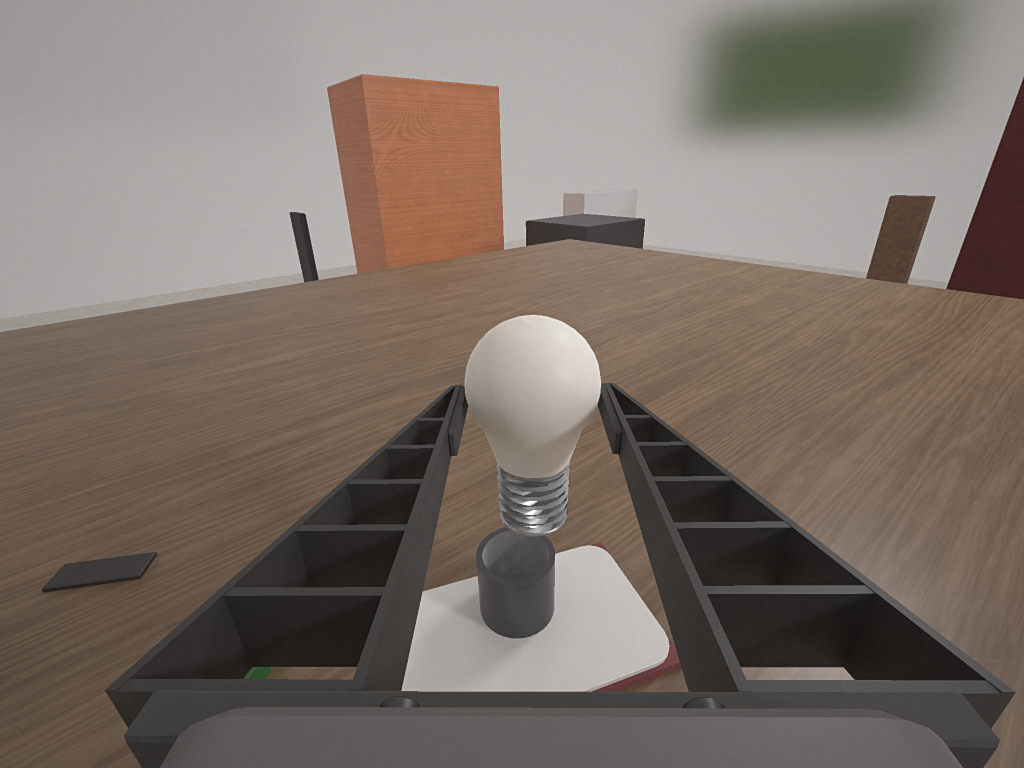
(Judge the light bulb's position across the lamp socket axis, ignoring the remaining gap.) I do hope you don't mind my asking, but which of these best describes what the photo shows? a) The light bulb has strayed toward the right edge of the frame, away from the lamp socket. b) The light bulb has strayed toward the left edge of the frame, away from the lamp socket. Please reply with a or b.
a
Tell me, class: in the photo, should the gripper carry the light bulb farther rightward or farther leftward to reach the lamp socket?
It should carry it farther leftward.
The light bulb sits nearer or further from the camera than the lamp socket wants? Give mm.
Nearer, 5 mm.
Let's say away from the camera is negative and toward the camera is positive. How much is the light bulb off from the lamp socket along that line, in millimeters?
+5 mm
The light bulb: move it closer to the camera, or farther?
Farther
